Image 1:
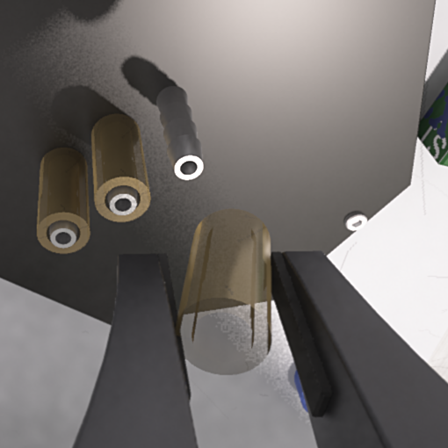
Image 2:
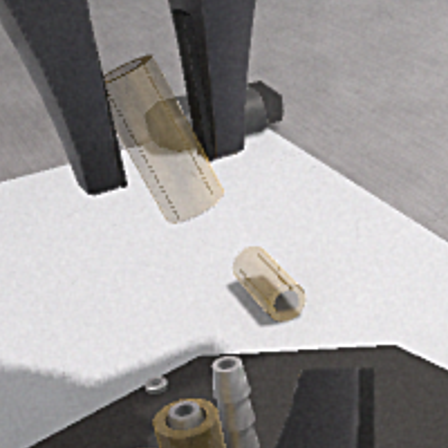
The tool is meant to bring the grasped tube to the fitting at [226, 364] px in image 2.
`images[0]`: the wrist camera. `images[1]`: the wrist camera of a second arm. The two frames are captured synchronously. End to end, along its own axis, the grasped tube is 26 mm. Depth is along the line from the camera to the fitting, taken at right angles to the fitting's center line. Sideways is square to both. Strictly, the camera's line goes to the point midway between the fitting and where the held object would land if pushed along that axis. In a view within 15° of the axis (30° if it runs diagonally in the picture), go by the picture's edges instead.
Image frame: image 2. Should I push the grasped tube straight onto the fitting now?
No. Swing the grasped tube's back end 18° to the right and 7° nearer to the camera, pivoting on its leading end. Move the grasped tube 6.3 mm nearer to the camera. Then slide it straight on.
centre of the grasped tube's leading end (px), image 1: (231, 241)
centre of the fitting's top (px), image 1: (188, 167)
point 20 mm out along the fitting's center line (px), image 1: (204, 232)
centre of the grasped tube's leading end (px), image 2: (196, 206)
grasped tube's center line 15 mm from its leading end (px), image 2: (154, 130)
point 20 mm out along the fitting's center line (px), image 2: (209, 270)
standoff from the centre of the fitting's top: 29.6 mm
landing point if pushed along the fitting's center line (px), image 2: (222, 347)
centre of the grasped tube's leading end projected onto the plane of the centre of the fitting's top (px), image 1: (202, 141)
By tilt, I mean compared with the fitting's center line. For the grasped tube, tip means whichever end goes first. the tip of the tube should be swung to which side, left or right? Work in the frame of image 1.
left
